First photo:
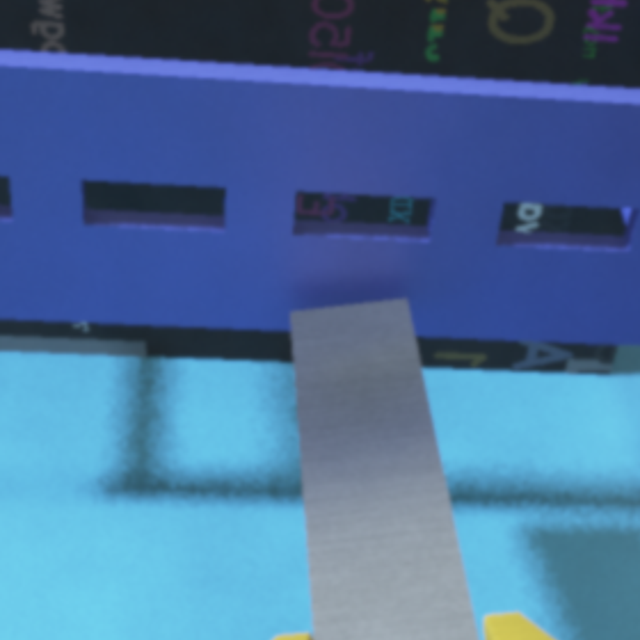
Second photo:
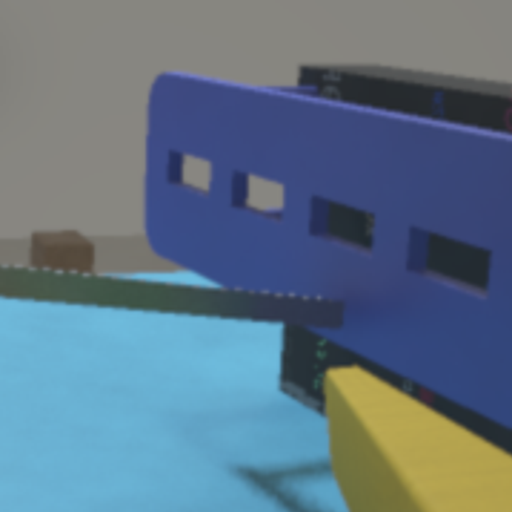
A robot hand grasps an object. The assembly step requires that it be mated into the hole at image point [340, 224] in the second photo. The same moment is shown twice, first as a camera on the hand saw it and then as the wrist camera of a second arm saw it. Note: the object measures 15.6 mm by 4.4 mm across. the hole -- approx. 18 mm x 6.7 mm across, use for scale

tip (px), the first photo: [350, 319]
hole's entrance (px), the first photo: [363, 217]
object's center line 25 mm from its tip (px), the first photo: [364, 419]
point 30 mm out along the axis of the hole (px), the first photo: [378, 366]
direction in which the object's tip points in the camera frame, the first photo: [-0.08, -0.57, 0.82]
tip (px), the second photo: [315, 311]
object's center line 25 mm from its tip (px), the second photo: [179, 298]
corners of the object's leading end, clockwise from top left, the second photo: [289, 294], [345, 301], [342, 329], [286, 321]
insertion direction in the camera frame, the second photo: [0.91, -0.06, 0.40]
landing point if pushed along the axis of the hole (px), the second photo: [331, 310]
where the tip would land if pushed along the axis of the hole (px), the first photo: [348, 304]
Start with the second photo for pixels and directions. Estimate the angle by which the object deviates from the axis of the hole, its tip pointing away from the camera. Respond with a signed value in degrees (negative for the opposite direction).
2.8
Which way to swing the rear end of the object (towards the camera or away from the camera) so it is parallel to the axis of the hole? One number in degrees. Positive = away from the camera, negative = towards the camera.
2.8
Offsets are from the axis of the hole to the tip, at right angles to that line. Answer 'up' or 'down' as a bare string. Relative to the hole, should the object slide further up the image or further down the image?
up
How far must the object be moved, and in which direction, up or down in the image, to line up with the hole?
13 mm up
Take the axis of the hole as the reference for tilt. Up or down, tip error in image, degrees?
Down 9.0°
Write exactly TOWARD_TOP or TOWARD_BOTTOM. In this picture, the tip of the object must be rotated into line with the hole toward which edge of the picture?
TOWARD_TOP
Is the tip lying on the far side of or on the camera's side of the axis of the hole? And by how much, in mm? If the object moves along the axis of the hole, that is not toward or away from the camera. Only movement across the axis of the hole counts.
4 mm to the far side
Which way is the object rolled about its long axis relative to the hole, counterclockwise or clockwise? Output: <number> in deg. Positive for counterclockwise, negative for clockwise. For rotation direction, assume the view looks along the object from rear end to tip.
10.1
